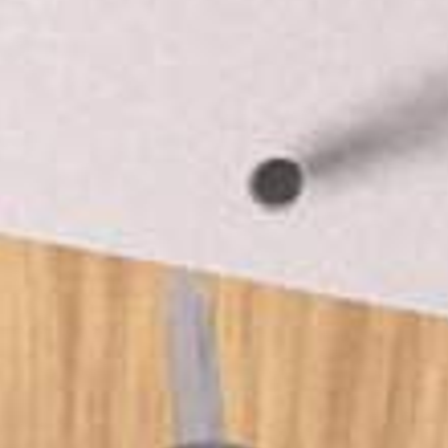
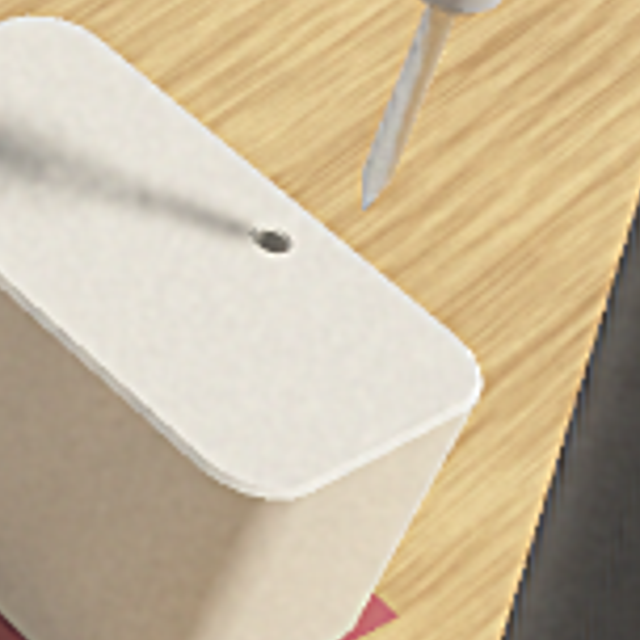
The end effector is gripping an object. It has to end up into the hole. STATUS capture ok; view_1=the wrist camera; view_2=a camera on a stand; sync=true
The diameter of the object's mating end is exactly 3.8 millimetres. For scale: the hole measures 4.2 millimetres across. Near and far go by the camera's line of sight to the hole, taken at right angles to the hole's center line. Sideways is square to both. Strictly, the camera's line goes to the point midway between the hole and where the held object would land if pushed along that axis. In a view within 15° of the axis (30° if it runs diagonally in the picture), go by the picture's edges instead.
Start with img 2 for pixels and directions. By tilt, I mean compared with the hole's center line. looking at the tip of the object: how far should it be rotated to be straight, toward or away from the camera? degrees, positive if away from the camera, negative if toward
+4°

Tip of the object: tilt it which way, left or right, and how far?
4° to the left

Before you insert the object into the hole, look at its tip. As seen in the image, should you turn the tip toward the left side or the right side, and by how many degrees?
The left side, 4 degrees

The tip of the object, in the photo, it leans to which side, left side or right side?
right

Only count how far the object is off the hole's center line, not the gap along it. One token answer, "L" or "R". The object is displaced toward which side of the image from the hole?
R

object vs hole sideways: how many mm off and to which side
8 mm, right

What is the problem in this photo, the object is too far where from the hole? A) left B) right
B
